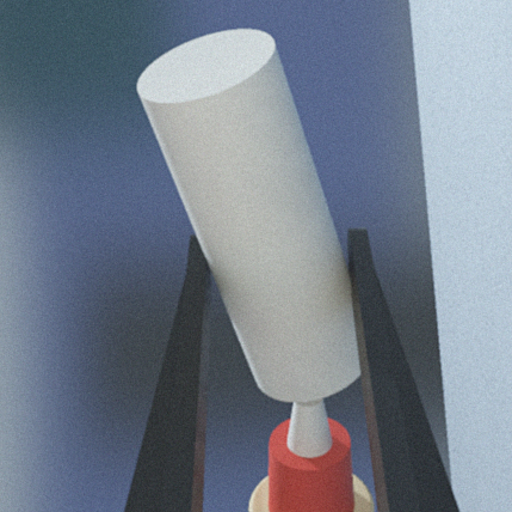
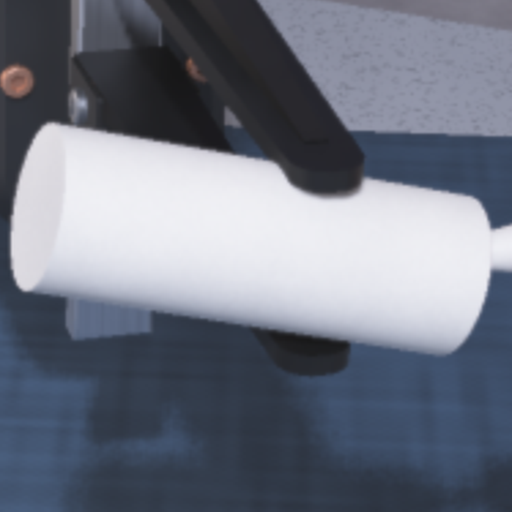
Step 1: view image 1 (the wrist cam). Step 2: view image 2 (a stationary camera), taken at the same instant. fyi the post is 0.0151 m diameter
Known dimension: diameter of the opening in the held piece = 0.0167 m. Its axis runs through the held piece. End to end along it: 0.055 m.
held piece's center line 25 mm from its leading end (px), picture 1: [269, 238]
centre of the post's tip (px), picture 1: [308, 397]
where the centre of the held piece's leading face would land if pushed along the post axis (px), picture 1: [314, 382]
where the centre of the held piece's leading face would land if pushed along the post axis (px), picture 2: [490, 273]
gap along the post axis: 5 mm
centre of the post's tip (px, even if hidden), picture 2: [480, 251]
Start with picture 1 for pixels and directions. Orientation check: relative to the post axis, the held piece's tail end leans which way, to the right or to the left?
left
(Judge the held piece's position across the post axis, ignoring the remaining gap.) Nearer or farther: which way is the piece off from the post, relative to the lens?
Farther
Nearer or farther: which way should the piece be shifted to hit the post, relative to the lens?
Nearer
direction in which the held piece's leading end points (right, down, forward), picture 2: [0.95, 0.11, 0.31]
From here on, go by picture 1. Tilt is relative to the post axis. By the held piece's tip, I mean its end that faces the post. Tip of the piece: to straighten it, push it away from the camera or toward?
Toward
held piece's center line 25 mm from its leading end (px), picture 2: [270, 245]
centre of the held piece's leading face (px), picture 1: [313, 360]
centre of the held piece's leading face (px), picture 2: [455, 276]
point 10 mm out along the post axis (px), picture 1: [307, 349]
